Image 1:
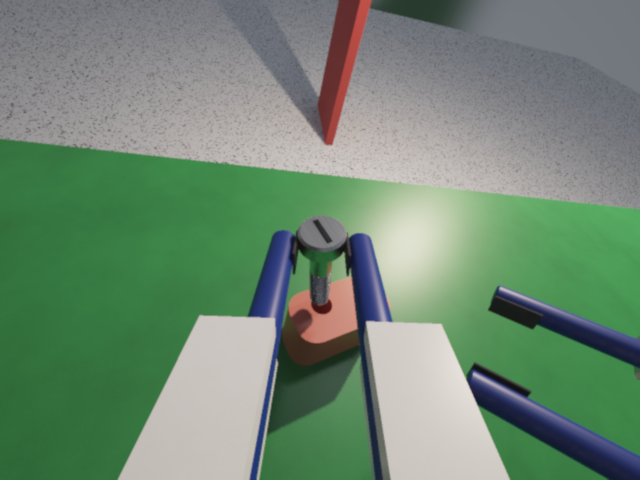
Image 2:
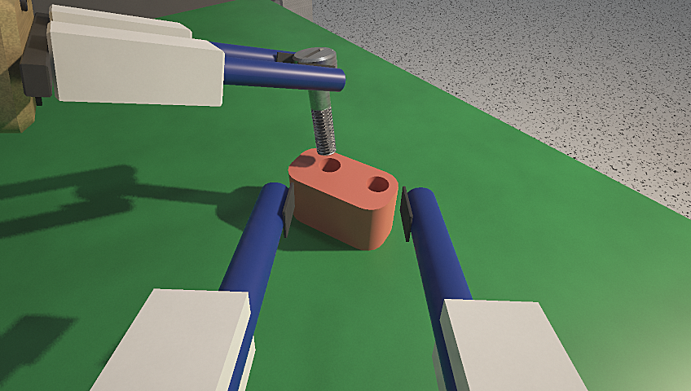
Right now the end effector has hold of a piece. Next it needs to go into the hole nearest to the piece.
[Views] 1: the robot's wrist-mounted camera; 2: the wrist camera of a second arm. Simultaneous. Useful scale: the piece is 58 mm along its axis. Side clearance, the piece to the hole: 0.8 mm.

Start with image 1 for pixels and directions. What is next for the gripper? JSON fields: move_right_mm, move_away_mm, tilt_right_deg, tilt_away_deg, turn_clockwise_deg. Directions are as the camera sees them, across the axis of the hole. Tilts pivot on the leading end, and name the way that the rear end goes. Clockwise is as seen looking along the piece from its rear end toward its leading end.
{"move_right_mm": 3.0, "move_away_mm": 1.1, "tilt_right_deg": 10, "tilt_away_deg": 4, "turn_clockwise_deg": 0}
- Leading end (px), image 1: [319, 297]
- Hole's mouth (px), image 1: [321, 304]
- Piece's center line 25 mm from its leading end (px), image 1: [320, 273]
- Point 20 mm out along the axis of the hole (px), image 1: [328, 287]
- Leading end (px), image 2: [326, 151]
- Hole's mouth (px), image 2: [329, 165]
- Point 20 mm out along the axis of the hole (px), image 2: [329, 138]
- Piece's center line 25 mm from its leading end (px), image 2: [321, 113]
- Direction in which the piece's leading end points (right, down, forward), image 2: [0.08, 0.80, 0.59]
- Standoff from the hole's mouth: 8.5 mm
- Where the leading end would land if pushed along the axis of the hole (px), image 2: [326, 162]
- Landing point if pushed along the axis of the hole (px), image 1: [316, 304]
